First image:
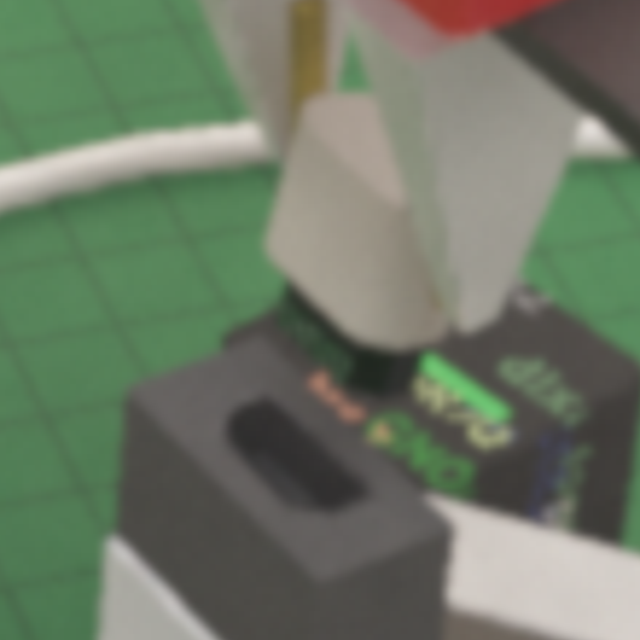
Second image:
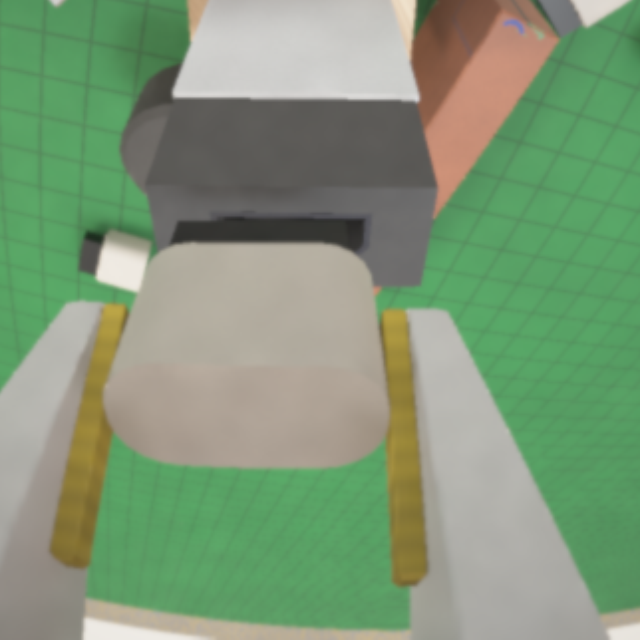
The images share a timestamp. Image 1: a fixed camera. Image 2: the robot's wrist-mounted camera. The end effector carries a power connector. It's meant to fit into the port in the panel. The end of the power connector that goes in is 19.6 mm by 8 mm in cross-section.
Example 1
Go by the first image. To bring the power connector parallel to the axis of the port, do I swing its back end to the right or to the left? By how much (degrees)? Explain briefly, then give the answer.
Leading end at [336, 351]
20 mm back along its center line: [378, 204]
If it were straight, that would be at [351, 211]
The difference has a component of 26.6 px to the right
At about 9.05 px/mm, that's 26.6 / 9.05 = 2.9 mm
Its back end leans asin(2.9 / 20) = 8° that way, so its leading end points to the left
So: Left, 8°
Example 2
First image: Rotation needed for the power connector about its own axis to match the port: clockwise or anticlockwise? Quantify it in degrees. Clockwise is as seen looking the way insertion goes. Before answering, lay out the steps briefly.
Across its leading end, its midline runs from [286, 303] to [387, 400]
Matched to the port, that would run from [287, 303] to [386, 400]
So it's rolled about 1° anticlockwise
So: Clockwise, 1°
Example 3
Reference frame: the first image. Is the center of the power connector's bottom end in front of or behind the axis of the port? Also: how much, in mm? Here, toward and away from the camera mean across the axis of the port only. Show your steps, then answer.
The first image: leading end at [336, 351], port at [288, 455]
The second image: leading end at [262, 248], port at [291, 240]
Let g be the gap along the axis, d the offset away from the first image's camera, and s the offset to the right in the first image
s ≈ 4.3 mm
In the first image it looks 12.2 mm out along the axis: 0.76 g + 0.64 d = 12.2
In the second image it looks 1.1 mm out along the axis: 0.69 g - 0.43 d - 0.59 s = 1.1
Solving: g = 9.9 mm, d = 7.4 mm
So: Behind, 7.4 mm
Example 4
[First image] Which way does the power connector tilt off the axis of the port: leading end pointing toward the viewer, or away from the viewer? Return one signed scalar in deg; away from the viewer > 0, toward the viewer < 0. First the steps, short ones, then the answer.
If it were straight, the power connector would be seen about 51° from end-on
It's seen about 58° from end-on
Its back end leans 58 - 51 = 7° away from the viewer, so its leading end points toward the viewer
So: -7
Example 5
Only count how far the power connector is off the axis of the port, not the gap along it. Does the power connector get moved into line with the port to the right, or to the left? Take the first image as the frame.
left
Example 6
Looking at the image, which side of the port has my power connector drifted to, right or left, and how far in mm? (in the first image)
Right, 4.3 mm
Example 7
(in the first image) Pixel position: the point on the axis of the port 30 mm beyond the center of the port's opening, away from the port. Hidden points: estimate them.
[308, 246]
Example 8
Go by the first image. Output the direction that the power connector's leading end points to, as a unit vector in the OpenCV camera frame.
[-0.22, 0.83, 0.51]
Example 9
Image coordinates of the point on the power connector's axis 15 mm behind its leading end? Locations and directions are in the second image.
[253, 331]
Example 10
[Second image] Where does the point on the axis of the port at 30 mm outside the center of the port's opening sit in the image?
[283, 431]
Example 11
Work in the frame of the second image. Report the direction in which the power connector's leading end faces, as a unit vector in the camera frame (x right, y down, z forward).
[0.00, -0.43, 0.90]
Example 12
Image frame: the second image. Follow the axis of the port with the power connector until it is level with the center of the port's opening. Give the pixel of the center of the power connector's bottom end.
[267, 196]
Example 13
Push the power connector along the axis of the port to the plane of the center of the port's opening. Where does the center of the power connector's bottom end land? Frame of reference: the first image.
[329, 418]
